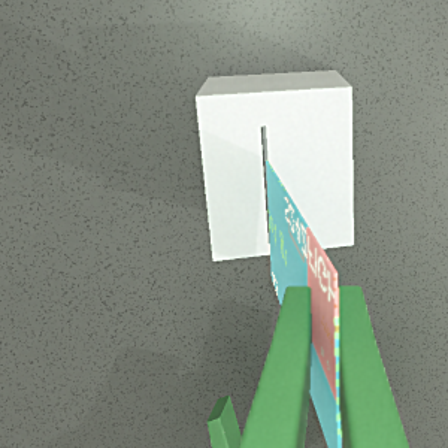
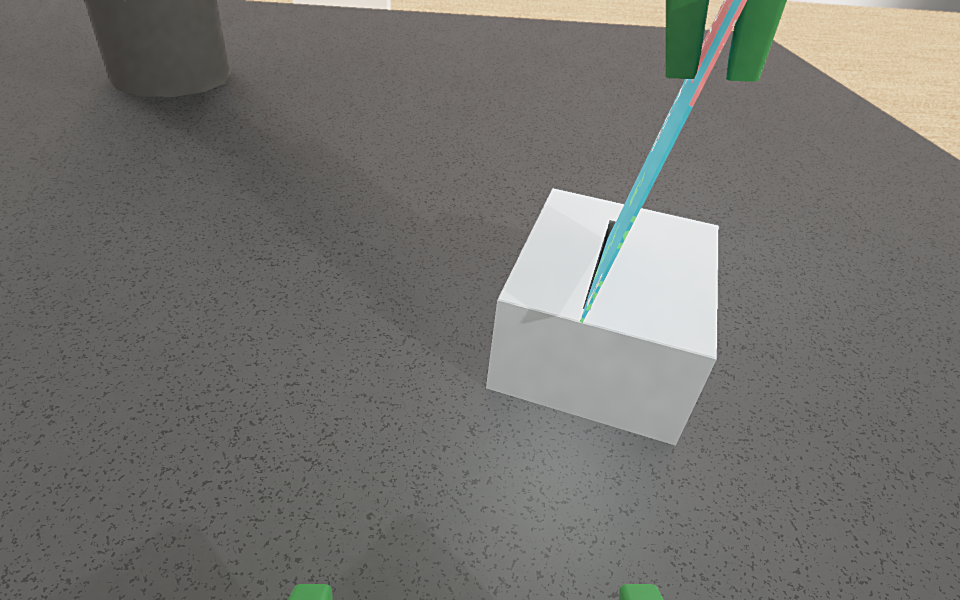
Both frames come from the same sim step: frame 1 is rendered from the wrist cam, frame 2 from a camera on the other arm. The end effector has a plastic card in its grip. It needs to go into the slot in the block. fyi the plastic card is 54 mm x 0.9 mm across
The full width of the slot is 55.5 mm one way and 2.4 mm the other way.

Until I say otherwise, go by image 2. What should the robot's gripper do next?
Tilt the plastic card's back end 10 degrees to the left and 4 degrees toward the viewer, pivoting on its tip. Shift the plastic card 14.2 mm away from the viewer. Then guide it straight in.
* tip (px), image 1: [269, 219]
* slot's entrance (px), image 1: [267, 186]
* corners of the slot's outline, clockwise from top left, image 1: [260, 126], [266, 125], [273, 242], [268, 243]
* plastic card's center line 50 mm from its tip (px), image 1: [299, 288]
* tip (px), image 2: [596, 275]
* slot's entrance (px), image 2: [600, 260]
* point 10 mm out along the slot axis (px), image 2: [607, 235]
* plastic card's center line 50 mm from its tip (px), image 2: [670, 126]
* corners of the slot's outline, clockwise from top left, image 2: [609, 219], [615, 221], [590, 310], [582, 308]
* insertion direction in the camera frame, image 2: [-0.08, 0.77, 0.63]
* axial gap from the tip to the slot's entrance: 3.4 mm
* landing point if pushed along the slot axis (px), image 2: [594, 284]
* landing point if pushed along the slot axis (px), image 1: [269, 215]
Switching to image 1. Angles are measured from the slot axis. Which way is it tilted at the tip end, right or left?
left
